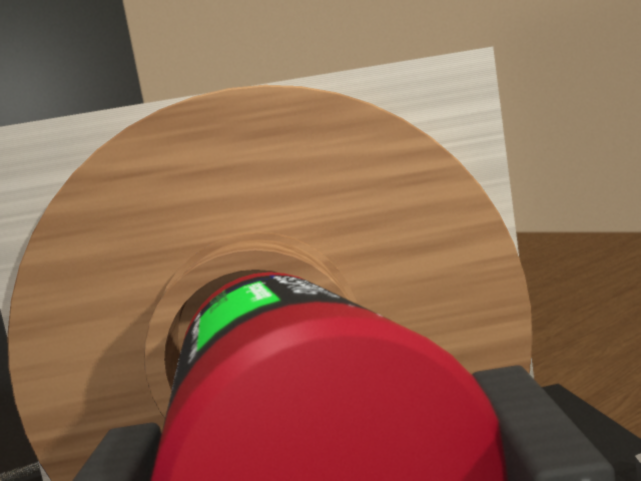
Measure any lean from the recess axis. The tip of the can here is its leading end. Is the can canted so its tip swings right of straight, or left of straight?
Left

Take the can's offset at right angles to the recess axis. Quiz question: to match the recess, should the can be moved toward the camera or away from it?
Away from it

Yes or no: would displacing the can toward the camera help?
No

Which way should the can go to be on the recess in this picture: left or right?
left

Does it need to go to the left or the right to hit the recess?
left

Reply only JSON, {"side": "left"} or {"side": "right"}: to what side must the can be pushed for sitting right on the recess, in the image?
{"side": "left"}

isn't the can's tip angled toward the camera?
no
